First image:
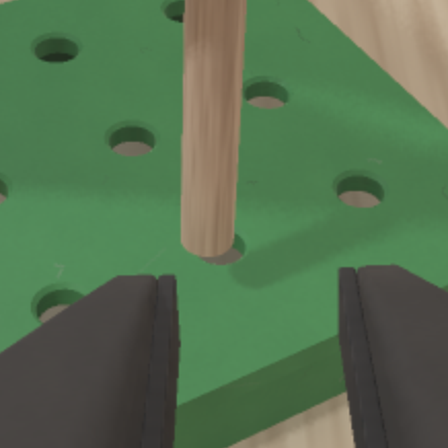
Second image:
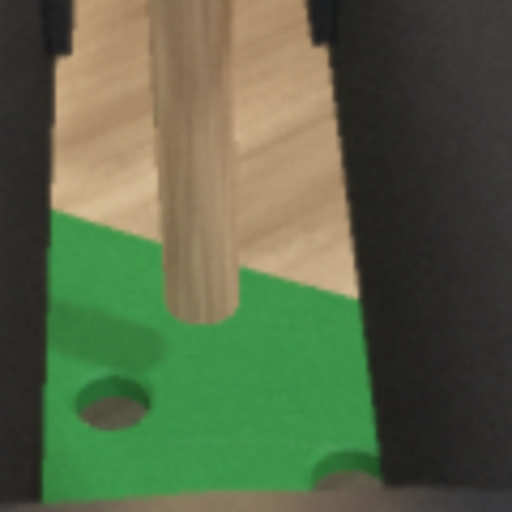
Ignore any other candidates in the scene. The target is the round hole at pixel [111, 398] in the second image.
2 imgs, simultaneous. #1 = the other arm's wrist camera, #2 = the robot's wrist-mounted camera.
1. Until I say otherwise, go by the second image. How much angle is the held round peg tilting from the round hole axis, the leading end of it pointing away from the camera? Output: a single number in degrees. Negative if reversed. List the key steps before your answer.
If it were straight, the held round peg would be seen about 46° from end-on
It's seen about 46° from end-on
Its rear end leans 46 - 46 = 0°
Answer: 0

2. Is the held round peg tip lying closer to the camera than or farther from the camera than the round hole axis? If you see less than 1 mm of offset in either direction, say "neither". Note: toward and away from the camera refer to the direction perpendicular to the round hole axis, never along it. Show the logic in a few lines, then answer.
The second image: leading end at (202,299), round hole at (111,398)
The first image: leading end at (207,238), round hole at (220,243)
Let g be the gap along the axis, d the offset away from the second image's camera, and s the offset to the right in the second image
s ≈ 7.8 mm
In the second image it looks 7.4 mm out along the axis: 0.67 g + 0.74 d - 0.03 s = 7.4
In the first image it looks 0.5 mm out along the axis: 0.72 g - 0.33 d - 0.62 s = 0.5
Solving: g = 8.6 mm, d = 2.5 mm
Answer: Farther

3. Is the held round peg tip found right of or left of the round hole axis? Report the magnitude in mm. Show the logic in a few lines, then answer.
Leading end at (202,299), round hole at (111,398)
Gap along the axis ≈ 8.6 mm
Pushed straight in, it lands at (205,370)
Its miss has a component of 95.7 px right
Scale that way ≈ 12.22 px/mm
Offset = 95.7 / 12.22 = 7.8 mm
Answer: Right, 7.8 mm
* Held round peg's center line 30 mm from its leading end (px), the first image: (215,14)
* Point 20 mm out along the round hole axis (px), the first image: (226,113)
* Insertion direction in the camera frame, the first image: [-0.07, 0.73, 0.68]
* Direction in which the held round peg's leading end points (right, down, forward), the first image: [-0.07, 0.73, 0.68]
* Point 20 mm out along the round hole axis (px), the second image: (94,220)
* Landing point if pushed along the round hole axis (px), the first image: (205,291)

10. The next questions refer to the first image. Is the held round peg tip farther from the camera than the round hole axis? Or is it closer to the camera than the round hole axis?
Closer
